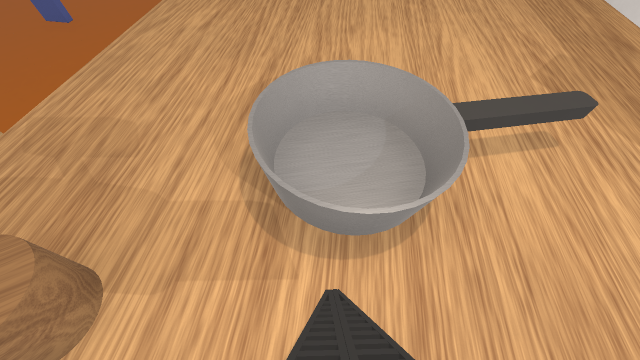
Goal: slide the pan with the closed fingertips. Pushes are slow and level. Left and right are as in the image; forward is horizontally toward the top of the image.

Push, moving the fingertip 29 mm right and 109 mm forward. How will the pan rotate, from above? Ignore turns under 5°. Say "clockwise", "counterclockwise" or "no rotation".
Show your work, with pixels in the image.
The push goes from (332, 294) to (366, 139).
In the image, it goes mostly up.
The center of mass is at (360, 148). Projected to the push's height, it's at (366, 121).
The push's line passes through the center of mass.
Pushing up, through the center of mass, slides it with almost no turn.
Answer: no rotation

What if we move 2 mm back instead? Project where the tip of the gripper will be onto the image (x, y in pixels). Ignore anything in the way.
(332, 298)

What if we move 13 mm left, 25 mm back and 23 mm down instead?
(306, 354)
